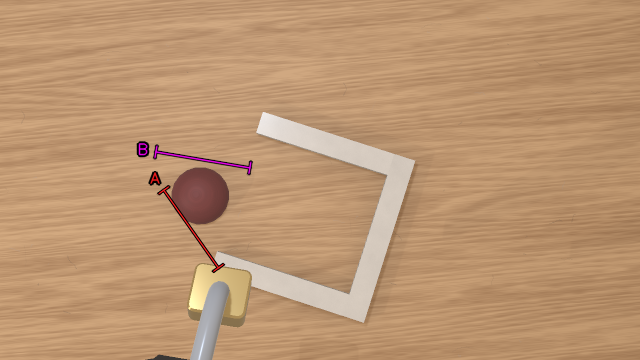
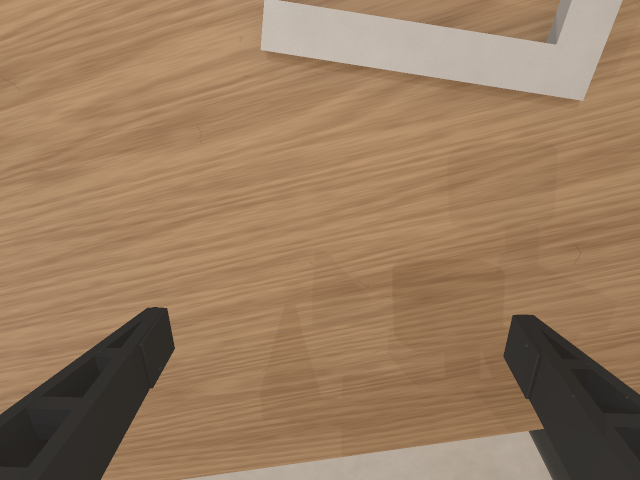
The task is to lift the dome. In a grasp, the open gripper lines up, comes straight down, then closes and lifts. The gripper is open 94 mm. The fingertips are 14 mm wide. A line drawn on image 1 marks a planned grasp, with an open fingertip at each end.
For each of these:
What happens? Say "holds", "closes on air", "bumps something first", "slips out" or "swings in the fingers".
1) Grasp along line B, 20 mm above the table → closes on air
